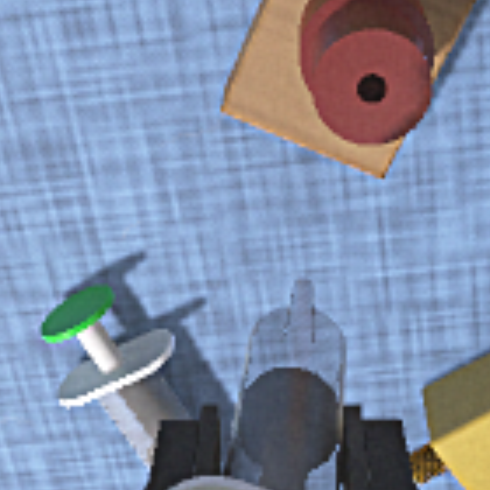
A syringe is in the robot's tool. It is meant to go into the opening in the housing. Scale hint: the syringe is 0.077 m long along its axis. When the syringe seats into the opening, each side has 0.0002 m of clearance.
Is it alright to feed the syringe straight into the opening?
Not yet. Tilt the syringe's tail end 2.8° right, pivoting on its tip. Shift the syringe 12.5 mm right and 27.5 mm toward the camera. Then guide it straight in.
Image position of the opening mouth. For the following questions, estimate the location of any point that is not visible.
(372, 89)
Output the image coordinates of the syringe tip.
(303, 288)
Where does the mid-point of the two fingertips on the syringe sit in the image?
(281, 439)
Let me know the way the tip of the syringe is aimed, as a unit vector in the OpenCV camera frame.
[0.02, -0.49, 0.87]
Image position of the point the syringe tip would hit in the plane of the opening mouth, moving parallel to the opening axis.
(303, 255)
